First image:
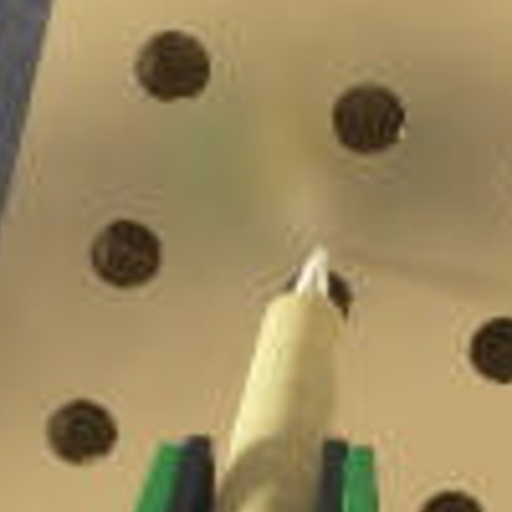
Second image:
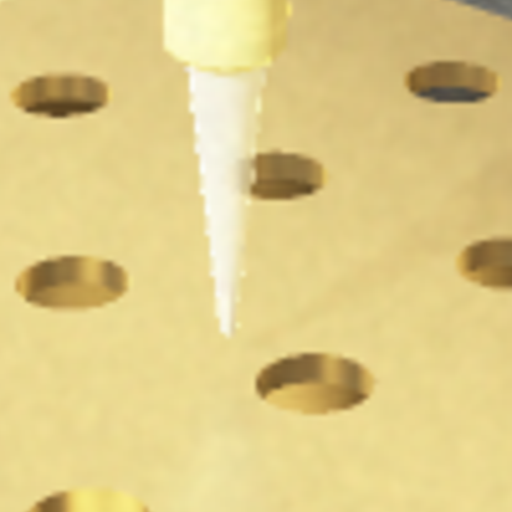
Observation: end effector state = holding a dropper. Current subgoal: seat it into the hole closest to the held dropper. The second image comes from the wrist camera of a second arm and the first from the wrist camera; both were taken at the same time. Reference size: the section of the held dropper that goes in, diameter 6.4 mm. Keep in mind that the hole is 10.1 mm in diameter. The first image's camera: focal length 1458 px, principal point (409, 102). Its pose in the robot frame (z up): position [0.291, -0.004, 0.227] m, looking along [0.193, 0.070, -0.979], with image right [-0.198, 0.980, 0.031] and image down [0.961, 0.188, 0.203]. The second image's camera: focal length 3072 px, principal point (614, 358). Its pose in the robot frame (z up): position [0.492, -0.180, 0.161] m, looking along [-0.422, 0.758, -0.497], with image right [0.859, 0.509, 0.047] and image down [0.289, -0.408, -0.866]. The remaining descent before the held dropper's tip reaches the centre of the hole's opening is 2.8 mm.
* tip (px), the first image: (319, 253)
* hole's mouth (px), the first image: (317, 303)
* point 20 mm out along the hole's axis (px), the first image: (312, 355)
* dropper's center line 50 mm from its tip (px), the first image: (289, 408)
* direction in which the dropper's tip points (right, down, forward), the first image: [0.00, -0.23, 0.97]
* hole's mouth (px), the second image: (315, 383)
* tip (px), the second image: (228, 332)
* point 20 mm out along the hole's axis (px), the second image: (314, 170)
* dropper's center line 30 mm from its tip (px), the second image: (225, 12)
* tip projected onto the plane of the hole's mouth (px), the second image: (228, 360)
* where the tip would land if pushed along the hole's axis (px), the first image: (320, 247)
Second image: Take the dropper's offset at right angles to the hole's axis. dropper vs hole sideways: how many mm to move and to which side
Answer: 7.2 mm, right
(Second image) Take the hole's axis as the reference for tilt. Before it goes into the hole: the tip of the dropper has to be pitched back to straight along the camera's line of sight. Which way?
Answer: Toward the lens
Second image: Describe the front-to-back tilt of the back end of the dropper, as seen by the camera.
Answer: Leaning toward the camera
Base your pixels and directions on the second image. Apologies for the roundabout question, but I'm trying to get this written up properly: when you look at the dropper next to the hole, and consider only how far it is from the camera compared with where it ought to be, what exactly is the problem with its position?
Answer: It's too far from the camera
